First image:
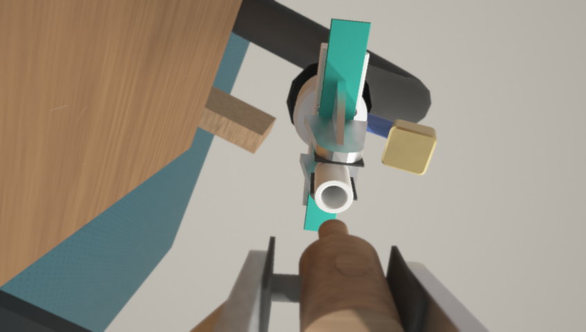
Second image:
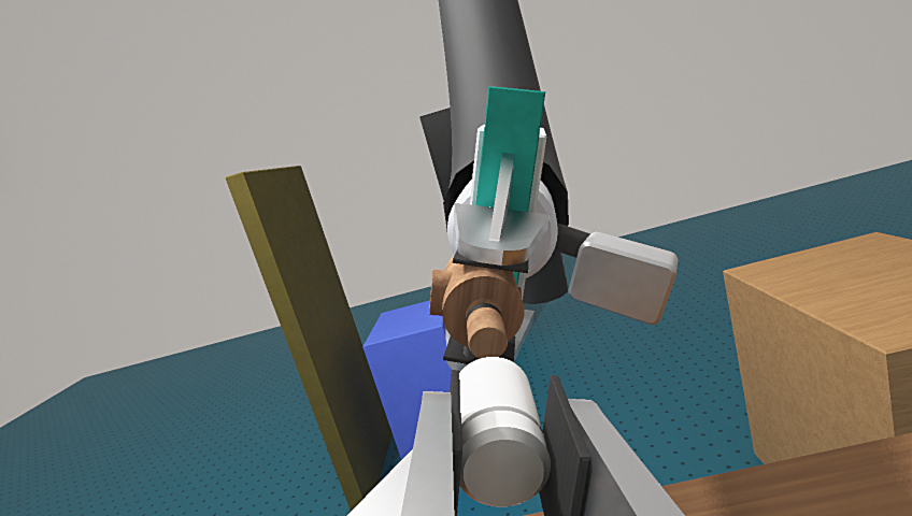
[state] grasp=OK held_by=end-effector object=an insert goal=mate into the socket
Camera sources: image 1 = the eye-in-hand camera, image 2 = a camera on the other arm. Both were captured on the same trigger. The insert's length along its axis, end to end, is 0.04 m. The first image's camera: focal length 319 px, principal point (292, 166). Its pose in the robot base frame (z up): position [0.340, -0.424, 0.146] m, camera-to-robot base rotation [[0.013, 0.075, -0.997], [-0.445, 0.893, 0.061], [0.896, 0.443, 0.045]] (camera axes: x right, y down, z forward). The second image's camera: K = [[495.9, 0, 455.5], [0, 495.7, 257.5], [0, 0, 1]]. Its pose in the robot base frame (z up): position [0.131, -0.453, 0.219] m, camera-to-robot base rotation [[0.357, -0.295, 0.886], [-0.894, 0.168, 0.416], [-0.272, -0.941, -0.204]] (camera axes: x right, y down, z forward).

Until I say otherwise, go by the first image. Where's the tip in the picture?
(332, 230)

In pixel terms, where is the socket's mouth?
(333, 197)

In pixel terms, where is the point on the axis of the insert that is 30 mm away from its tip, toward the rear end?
(345, 307)

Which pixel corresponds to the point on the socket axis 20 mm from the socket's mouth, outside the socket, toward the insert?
(335, 227)

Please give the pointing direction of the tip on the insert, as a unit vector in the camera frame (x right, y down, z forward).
[0.00, -0.45, 0.89]

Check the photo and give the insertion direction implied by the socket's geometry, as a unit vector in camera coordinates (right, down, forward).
[0.07, -0.43, 0.90]

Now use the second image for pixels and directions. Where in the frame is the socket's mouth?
(491, 390)

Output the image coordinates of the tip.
(488, 343)

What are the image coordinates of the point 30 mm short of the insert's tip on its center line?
(480, 292)

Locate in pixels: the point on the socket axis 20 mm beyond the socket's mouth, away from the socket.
(485, 344)

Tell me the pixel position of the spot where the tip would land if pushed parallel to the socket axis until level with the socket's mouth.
(496, 396)

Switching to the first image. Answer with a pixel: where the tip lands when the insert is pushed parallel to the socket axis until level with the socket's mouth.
(330, 194)

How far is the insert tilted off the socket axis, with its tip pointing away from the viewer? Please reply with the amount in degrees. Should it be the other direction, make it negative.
-2

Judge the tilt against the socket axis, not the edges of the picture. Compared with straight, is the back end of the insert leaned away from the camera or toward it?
Away from the camera

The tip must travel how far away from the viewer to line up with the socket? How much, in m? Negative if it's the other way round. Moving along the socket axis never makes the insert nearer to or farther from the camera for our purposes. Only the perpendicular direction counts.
+0.0013

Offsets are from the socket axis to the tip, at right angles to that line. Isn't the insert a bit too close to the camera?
Yes

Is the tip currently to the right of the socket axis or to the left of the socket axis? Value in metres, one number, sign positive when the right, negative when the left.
-0.0011

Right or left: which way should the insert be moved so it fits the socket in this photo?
right

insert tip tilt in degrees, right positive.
-4

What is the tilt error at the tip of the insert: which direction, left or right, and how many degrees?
Left, 4°
